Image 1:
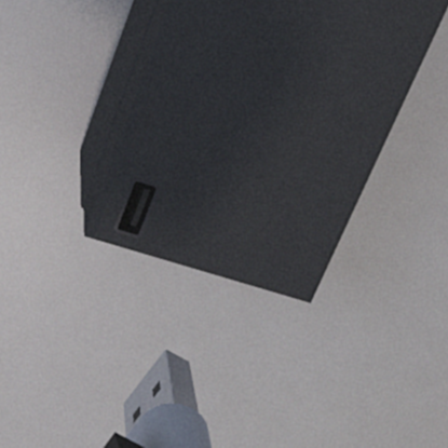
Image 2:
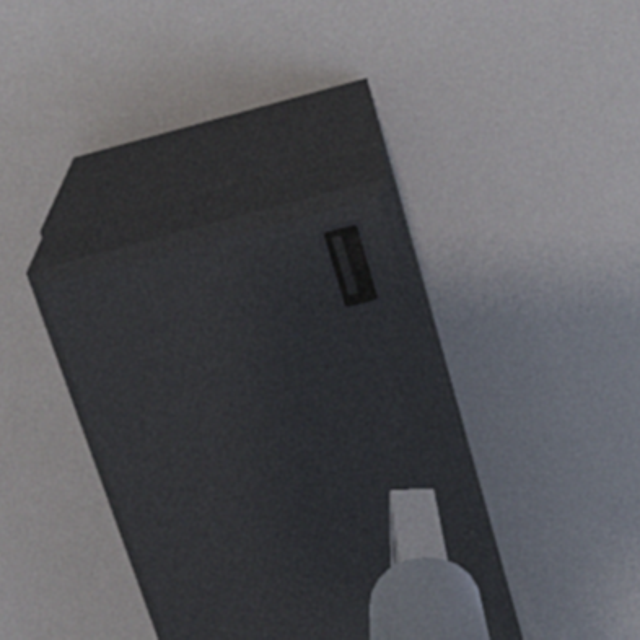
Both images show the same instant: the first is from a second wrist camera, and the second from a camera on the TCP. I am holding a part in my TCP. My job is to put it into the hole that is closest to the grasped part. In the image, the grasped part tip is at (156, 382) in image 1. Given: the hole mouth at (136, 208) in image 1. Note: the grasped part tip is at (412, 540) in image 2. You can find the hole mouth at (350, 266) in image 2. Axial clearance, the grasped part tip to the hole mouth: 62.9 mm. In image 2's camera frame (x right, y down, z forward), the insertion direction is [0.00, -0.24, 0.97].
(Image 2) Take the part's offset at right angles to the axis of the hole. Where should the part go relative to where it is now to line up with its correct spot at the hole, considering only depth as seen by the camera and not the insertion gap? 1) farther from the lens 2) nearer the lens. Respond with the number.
2
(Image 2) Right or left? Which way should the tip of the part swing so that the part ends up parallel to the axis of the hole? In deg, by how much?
0.0°
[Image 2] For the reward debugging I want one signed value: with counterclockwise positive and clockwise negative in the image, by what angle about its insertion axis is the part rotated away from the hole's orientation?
-13.6°
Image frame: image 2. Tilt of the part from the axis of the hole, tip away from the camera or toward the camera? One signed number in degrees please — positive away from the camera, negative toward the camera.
1.2
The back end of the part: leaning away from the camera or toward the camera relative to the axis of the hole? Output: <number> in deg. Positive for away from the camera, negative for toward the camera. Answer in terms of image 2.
-1.2
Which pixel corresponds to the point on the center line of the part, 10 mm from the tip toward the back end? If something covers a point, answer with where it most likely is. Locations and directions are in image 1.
(162, 430)
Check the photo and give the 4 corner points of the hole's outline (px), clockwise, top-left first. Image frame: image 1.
(135, 180), (157, 187), (138, 235), (116, 229)
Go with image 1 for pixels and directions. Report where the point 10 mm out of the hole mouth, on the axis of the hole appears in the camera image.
(140, 230)
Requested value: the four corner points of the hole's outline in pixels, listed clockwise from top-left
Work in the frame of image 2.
(323, 232), (356, 223), (378, 299), (345, 307)
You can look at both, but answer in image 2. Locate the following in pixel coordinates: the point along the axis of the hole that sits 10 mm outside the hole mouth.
(354, 296)
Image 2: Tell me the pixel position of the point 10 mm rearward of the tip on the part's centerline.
(422, 606)
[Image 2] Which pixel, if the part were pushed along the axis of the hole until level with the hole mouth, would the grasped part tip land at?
(370, 274)
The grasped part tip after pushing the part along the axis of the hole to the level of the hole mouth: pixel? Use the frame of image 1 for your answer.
(129, 197)
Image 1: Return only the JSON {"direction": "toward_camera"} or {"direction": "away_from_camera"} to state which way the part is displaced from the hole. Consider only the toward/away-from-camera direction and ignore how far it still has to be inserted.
{"direction": "toward_camera"}
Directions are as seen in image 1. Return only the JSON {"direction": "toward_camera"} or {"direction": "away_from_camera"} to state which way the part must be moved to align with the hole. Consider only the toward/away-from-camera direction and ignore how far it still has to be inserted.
{"direction": "away_from_camera"}
